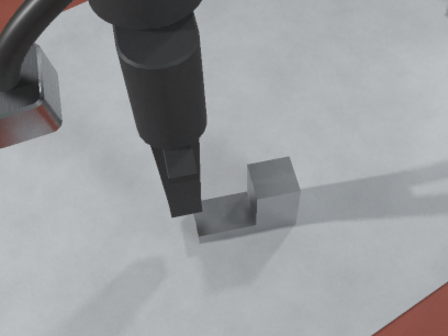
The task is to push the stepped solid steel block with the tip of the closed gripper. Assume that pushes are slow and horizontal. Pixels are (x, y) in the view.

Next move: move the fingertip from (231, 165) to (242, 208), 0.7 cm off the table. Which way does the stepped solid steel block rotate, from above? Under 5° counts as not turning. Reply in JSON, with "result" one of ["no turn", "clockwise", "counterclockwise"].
{"result": "counterclockwise"}
